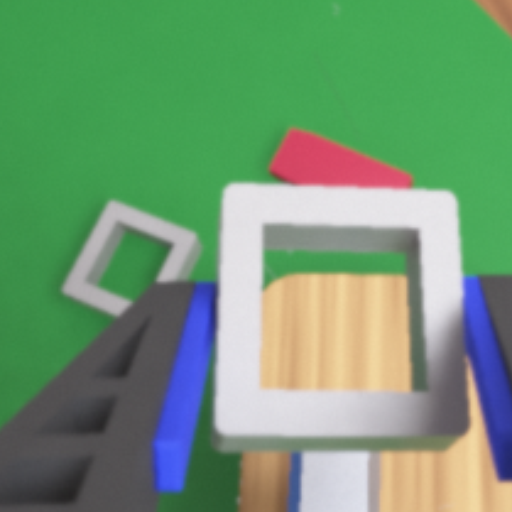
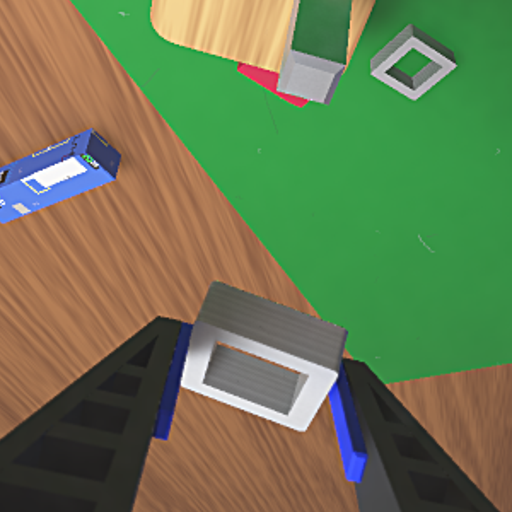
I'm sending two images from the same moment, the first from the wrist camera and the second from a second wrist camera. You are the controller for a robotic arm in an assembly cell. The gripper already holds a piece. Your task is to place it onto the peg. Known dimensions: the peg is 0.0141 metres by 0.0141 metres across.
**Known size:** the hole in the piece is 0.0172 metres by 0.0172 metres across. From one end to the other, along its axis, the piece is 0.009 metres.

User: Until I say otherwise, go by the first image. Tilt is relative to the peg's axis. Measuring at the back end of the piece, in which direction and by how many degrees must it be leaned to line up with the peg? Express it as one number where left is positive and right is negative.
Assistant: +9°
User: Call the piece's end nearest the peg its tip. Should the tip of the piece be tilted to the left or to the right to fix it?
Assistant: The tip should be tilted to the right.
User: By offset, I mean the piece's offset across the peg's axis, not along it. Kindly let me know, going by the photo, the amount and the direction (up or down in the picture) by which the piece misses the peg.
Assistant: Up, 5.7 mm
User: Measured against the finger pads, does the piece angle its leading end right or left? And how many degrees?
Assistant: 9° left
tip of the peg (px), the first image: [334, 484]
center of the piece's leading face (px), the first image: [331, 327]
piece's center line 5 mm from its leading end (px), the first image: [338, 315]
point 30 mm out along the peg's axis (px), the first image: [333, 447]
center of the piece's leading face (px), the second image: [266, 338]
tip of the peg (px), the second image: [309, 83]
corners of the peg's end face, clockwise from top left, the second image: [295, 62], [335, 74], [323, 103], [284, 92]
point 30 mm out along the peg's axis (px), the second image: [296, 172]
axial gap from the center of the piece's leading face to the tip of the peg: 67.8 mm
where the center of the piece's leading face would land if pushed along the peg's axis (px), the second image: [303, 99]
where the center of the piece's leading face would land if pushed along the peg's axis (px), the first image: [335, 445]
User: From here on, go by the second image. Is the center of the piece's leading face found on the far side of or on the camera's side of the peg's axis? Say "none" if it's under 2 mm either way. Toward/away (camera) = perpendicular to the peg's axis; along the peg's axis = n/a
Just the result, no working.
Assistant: far side
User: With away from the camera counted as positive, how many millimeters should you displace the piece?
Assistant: -5.6 mm
